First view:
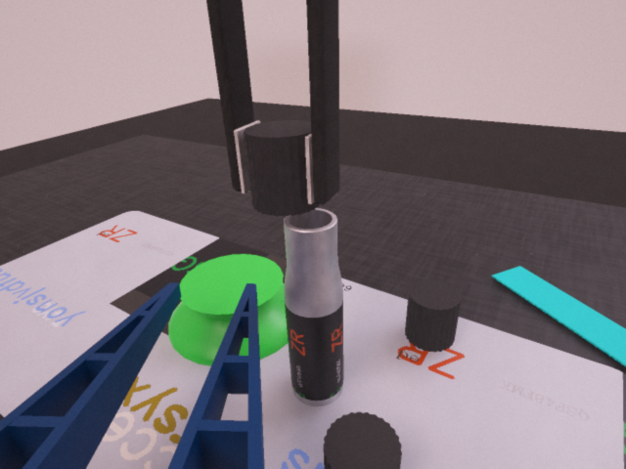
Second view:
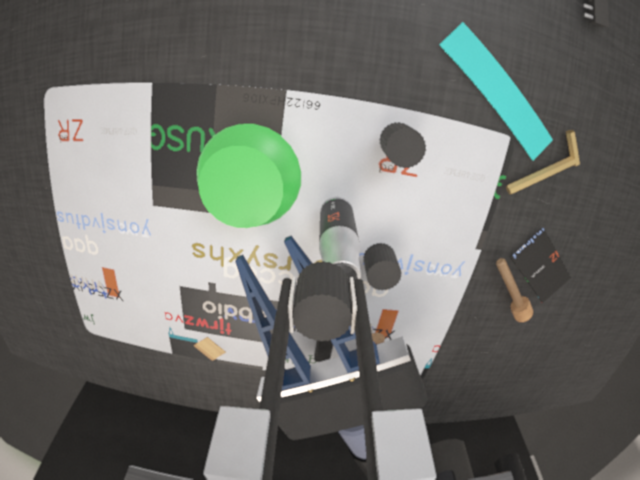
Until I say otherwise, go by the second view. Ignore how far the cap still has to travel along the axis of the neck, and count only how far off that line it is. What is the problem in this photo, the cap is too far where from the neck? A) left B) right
A

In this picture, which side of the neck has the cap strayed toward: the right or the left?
It has strayed toward the left.

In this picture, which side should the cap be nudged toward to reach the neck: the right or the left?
It should be nudged toward the right.
